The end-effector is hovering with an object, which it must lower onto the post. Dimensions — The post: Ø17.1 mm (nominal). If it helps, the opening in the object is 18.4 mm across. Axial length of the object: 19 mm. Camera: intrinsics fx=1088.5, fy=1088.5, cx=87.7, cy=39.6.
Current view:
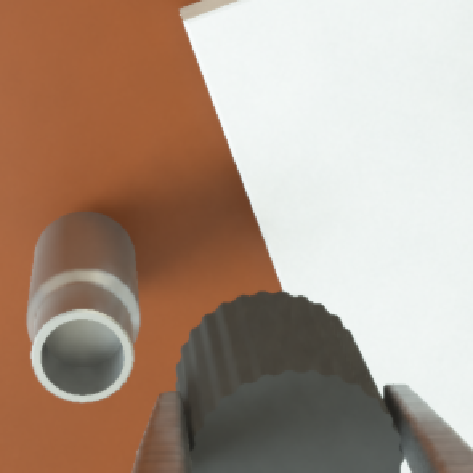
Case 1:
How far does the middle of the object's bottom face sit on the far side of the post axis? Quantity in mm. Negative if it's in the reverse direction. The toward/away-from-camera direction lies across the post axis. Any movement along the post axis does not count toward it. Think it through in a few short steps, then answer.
Leading end at [268, 376], post at [82, 357]
Gap along the axis ≈ 38.0 mm
Pushed straight on, it lands at [232, 253]
Its miss has a component of 86.6 px closer to the camera
Scale that way ≈ 5.62 px/mm
Offset = 86.6 / 5.62 = 15.4 mm
=> -15.4
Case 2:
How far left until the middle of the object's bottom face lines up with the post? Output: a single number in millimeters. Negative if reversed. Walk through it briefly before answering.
Leading end at [268, 376], post at [82, 357]
Gap along the axis ≈ 38.0 mm
Pushed straight on, it lands at [232, 253]
Its miss has a component of 160.7 px right
Scale that way ≈ 6.11 px/mm
Offset = 160.7 / 6.11 = 26.3 mm
=> 26.3
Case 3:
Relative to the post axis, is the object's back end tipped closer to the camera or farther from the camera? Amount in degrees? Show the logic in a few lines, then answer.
Leading end at [268, 376]
10 mm back along its center line: [281, 420]
If it were straight, that would be at [281, 420]
The difference has a component of 0.0 px closer to the camera
At about 7.53 px/mm, that's 0.0 / 7.53 = 0.0 mm
Its back end leans asin(0.0 / 10) = 0° that way
=> 0°
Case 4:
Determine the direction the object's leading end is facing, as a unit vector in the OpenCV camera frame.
[0.01, -0.22, 0.98]
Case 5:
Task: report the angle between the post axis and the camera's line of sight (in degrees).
29°
